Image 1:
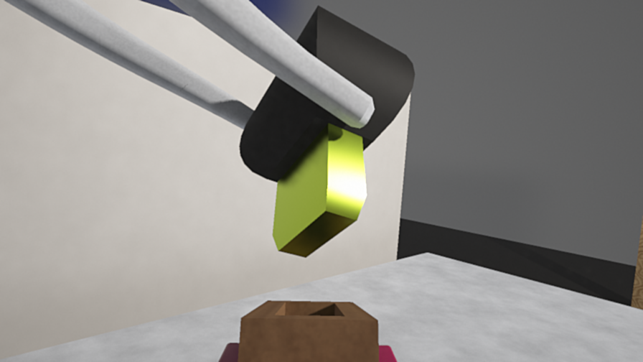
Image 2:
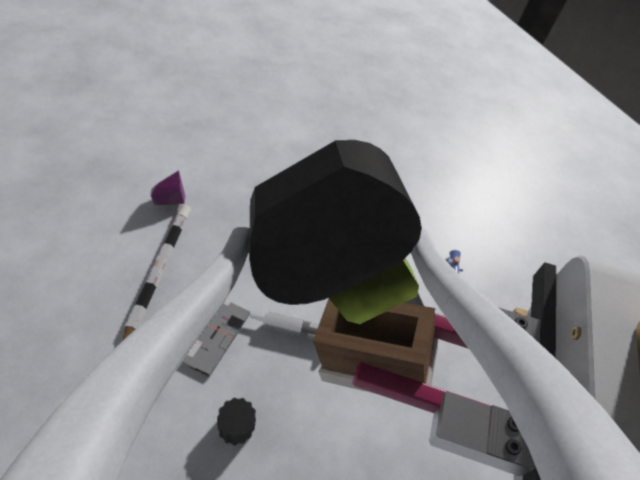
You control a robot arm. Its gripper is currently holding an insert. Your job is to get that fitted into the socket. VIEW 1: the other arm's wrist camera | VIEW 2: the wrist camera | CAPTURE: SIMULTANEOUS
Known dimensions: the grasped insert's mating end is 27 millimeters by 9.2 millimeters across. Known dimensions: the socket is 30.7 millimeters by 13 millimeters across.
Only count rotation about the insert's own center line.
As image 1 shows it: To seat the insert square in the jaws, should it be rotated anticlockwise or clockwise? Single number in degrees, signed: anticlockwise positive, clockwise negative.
9
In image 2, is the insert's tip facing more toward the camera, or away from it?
Away
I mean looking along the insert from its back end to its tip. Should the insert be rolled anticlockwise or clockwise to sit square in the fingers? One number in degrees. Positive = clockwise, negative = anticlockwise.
9
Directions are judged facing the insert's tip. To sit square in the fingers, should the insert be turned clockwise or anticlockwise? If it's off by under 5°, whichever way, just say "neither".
Anticlockwise
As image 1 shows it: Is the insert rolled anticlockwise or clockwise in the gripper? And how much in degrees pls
Clockwise, 9°
